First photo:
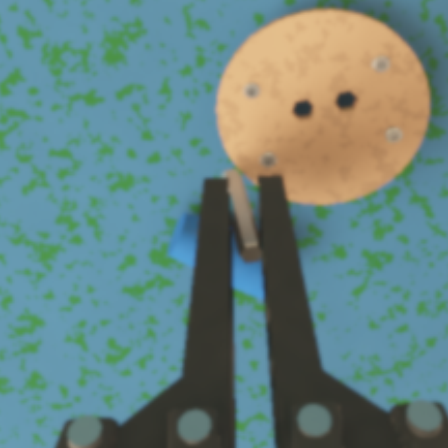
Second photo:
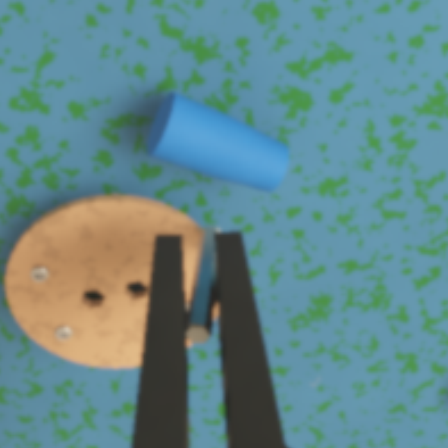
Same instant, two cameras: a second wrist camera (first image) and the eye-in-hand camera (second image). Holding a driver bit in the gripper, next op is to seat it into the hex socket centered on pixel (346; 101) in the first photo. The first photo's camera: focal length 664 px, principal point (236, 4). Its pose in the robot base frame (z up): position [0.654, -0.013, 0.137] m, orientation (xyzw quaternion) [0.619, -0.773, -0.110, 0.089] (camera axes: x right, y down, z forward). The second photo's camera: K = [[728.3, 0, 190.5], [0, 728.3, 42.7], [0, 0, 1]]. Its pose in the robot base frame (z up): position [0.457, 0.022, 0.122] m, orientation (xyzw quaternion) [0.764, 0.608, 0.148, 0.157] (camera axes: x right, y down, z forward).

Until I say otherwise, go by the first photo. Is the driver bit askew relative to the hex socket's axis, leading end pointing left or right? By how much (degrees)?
left, 8.5°

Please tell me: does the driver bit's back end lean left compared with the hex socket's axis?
no

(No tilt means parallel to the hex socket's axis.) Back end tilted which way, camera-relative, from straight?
Away from the camera.

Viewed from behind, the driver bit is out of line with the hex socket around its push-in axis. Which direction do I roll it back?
Counterclockwise

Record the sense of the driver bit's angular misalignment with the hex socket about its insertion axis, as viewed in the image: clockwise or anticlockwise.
clockwise

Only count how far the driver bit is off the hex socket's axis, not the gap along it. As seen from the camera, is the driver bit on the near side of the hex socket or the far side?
far

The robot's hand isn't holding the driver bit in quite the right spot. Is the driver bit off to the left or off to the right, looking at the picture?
It's off to the left.

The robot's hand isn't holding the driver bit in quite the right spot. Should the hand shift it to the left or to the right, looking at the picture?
It should shift it to the right.
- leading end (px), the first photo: (230, 177)
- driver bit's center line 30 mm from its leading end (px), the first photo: (251, 253)
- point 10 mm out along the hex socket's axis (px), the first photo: (353, 119)
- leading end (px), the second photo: (212, 234)
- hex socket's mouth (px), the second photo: (93, 298)
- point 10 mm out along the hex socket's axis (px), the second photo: (89, 330)
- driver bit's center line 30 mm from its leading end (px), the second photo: (197, 333)
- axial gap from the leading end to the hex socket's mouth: 1.6 mm
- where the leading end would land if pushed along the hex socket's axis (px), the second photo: (211, 229)
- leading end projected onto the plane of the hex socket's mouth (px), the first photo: (230, 174)

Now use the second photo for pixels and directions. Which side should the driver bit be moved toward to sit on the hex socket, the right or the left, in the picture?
left

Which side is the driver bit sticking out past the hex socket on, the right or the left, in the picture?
right
